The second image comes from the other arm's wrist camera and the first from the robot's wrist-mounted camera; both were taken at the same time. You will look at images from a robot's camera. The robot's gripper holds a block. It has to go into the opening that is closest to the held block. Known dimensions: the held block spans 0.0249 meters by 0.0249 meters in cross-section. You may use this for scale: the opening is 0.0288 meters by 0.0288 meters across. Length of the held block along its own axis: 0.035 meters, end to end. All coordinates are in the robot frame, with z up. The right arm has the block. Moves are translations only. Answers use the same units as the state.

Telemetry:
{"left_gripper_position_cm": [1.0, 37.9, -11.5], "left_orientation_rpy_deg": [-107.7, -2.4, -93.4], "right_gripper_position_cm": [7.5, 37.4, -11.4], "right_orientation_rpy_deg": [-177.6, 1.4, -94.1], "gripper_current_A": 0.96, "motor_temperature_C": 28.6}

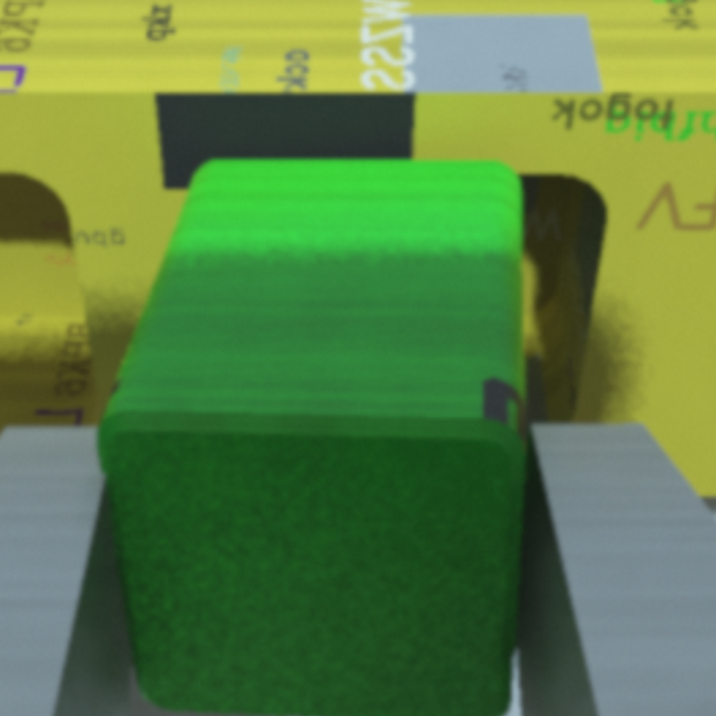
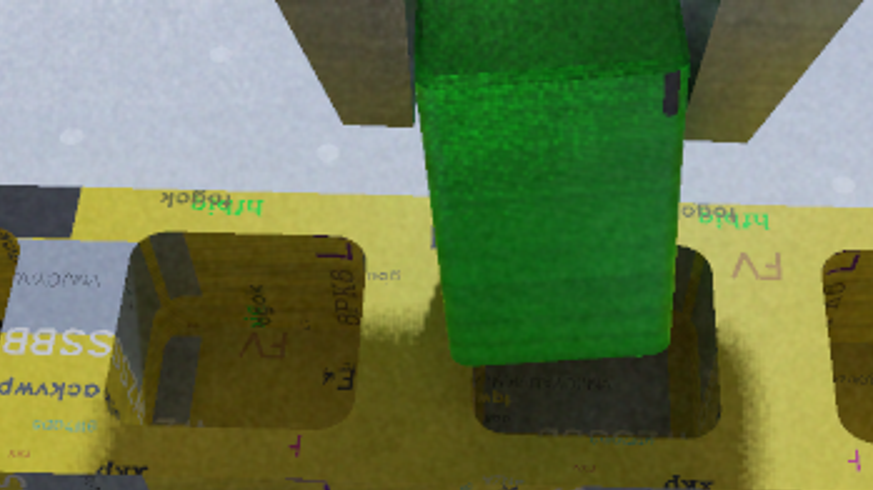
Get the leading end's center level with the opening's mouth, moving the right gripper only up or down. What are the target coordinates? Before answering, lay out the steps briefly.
Now at [7.5, 37.4, -11.4]
Move by [0.0, 0.0, -0.3]
x: 7.5 + 0.0 = 7.5
y: 37.4 + 0.0 = 37.4
z: -11.4 - 0.3 = -11.7
So: [7.5, 37.4, -11.7]

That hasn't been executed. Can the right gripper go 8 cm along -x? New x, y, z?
[-0.5, 37.4, -11.4]
